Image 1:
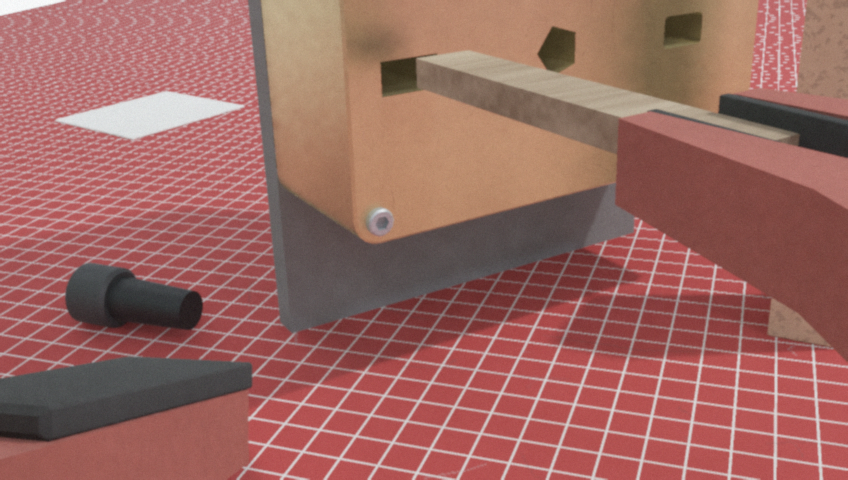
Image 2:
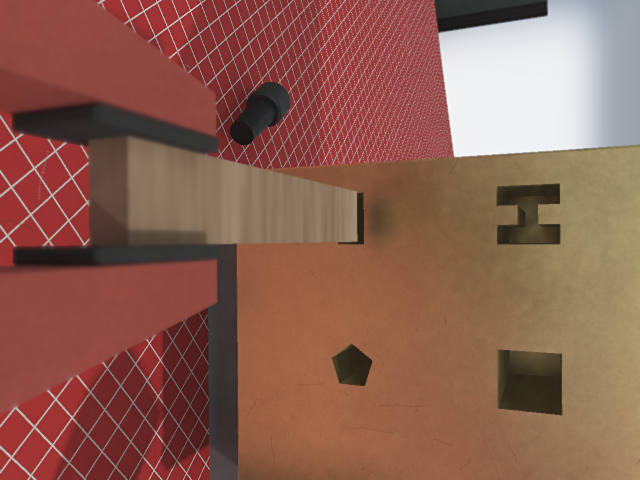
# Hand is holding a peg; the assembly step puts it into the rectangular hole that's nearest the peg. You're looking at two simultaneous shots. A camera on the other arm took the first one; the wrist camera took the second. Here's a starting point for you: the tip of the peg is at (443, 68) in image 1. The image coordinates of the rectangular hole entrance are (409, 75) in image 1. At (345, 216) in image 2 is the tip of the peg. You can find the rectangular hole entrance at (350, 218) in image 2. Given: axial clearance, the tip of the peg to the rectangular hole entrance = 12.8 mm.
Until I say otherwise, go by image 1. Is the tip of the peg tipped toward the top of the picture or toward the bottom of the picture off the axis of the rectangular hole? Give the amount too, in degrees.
0°

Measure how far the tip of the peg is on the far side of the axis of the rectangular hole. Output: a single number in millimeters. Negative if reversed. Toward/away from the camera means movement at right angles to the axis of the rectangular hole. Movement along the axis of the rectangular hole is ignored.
-1.3

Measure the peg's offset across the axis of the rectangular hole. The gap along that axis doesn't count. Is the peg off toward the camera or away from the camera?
toward the camera

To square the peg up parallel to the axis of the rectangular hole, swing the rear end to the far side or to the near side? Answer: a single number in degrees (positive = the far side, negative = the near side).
0

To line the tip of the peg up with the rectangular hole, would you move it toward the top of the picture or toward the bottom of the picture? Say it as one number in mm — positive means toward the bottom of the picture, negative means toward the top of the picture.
3.2

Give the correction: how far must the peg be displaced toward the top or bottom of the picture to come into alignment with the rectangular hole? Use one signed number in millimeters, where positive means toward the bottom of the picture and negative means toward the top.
+3.2 mm

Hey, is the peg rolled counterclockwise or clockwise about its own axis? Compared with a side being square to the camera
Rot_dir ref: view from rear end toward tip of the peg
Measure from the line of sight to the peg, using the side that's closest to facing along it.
counterclockwise
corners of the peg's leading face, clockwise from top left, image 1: (416, 58), (468, 50), (468, 78), (417, 87)
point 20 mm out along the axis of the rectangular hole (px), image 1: (463, 93)
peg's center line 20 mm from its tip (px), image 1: (503, 86)
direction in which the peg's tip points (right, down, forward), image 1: [-0.52, -0.30, 0.80]
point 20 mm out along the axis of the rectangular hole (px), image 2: (321, 216)
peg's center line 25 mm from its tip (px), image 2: (303, 212)
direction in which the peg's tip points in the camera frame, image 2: [0.38, 0.00, 0.92]
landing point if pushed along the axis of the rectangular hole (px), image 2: (363, 218)
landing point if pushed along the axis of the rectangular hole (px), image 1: (409, 58)

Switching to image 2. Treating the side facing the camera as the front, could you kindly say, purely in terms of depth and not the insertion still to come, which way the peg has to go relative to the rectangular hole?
Toward the back
